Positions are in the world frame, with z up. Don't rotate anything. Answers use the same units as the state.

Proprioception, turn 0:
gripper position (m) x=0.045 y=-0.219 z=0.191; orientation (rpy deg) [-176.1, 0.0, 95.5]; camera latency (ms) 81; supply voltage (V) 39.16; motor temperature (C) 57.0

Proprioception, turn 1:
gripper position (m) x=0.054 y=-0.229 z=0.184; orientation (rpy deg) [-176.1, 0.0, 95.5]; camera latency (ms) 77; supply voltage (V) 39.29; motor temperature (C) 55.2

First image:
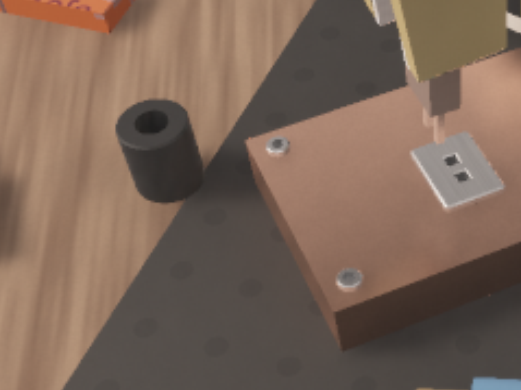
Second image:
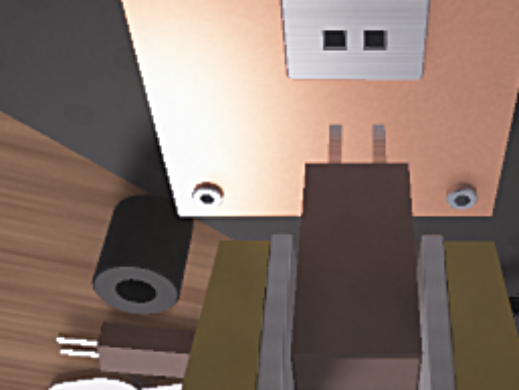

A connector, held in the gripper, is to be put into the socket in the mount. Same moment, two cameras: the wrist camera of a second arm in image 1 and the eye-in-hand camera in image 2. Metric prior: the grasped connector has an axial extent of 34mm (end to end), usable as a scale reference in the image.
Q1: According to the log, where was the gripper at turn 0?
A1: x=0.045 y=-0.219 z=0.191
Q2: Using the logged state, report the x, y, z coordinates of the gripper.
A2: x=0.054 y=-0.229 z=0.184
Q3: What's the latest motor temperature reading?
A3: 55.2 C
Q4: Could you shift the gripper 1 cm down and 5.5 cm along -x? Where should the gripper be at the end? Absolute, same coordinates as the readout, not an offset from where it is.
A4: x=-0.001 y=-0.229 z=0.174
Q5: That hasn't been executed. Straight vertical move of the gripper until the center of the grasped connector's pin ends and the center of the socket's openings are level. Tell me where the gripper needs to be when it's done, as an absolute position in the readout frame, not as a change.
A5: x=0.054 y=-0.229 z=0.172
